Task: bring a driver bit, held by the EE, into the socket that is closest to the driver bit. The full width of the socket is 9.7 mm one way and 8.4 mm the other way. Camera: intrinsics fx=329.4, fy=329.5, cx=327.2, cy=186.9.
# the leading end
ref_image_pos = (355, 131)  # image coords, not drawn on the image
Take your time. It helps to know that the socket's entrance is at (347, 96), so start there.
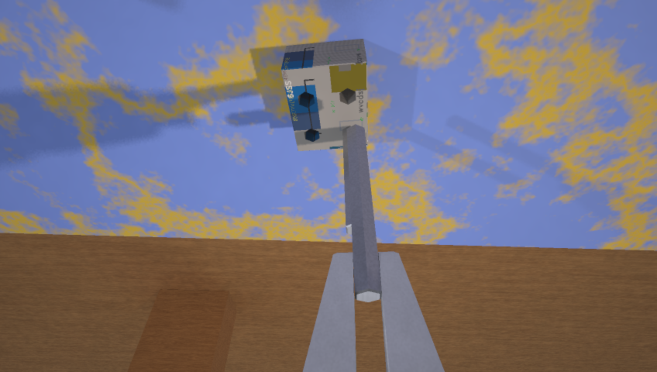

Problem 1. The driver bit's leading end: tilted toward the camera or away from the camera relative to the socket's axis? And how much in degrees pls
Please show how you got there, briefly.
If it were straight, the driver bit would be seen about 36° from end-on
It's seen about 39° from end-on
Its rear end leans 39 - 36 = 3° away from the camera, so its leading end points toward the camera
So: toward, 3°

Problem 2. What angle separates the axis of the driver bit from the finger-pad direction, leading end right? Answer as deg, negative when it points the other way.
-1

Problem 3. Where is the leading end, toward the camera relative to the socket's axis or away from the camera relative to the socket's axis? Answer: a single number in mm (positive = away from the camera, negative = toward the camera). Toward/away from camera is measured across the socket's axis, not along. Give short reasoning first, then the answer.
Leading end at (355, 131), socket at (347, 96)
Gap along the axis ≈ 26.6 mm
Pushed straight in, it lands at (353, 101)
Its miss has a component of 5.1 px away from the camera
Scale that way ≈ 1.7 px/mm
Offset = 5.1 / 1.7 = 3.0 mm
So: +3.0
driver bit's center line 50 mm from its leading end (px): (362, 217)
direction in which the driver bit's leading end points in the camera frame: [0.01, -0.75, 0.67]
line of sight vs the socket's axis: 30°
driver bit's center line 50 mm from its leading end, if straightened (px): (362, 214)
